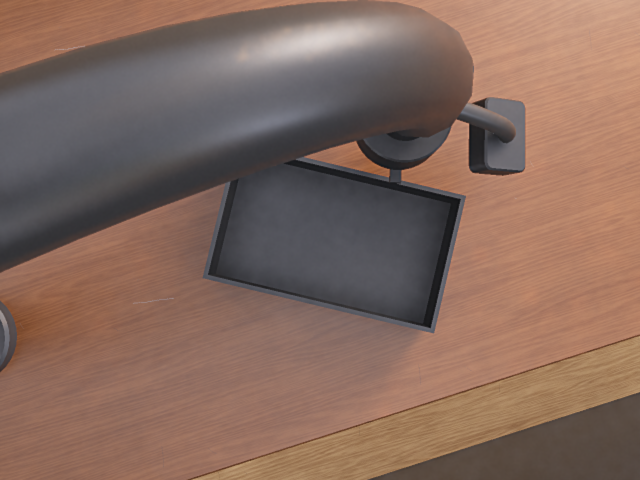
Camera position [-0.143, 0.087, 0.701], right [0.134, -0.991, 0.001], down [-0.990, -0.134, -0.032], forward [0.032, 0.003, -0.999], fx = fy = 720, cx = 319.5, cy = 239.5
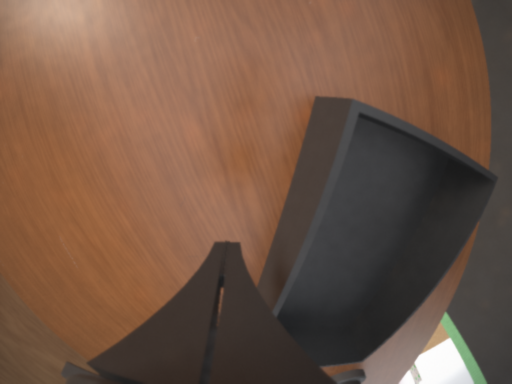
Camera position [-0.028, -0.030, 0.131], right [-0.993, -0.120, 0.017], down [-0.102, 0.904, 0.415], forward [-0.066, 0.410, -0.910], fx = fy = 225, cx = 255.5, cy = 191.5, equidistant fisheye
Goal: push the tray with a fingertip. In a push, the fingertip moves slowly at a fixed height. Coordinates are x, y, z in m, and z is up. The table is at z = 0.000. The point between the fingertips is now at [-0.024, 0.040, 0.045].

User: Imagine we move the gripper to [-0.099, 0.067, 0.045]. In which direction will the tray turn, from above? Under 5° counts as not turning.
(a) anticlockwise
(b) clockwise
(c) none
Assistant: c

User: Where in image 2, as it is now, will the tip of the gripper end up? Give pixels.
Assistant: [348, 287]

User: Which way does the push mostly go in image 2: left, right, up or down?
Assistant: right

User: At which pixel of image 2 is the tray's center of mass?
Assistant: [352, 269]

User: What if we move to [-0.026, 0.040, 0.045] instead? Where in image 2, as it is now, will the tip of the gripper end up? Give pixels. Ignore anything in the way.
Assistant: [231, 247]

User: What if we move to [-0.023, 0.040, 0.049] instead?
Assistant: [225, 252]

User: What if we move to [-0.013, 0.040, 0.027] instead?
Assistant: [211, 226]
